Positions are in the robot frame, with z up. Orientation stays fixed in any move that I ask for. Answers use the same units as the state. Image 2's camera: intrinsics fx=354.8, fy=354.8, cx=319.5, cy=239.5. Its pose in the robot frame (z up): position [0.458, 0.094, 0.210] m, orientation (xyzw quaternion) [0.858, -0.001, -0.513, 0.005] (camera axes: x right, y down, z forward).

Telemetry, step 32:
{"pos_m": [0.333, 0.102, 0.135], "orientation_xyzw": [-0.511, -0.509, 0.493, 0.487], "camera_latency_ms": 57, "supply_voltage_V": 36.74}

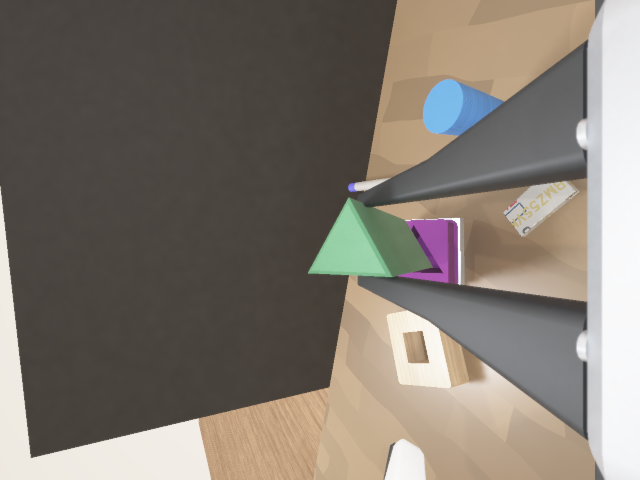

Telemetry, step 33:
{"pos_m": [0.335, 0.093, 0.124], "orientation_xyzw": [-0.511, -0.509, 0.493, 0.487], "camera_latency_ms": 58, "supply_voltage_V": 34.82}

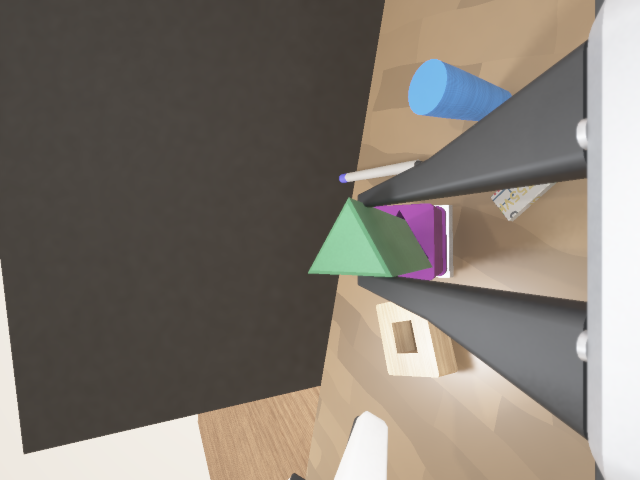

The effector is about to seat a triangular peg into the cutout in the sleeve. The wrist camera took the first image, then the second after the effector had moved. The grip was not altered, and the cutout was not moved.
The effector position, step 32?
[0.333, 0.102, 0.135]

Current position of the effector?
[0.335, 0.093, 0.124]

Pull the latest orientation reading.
[-0.511, -0.509, 0.493, 0.487]
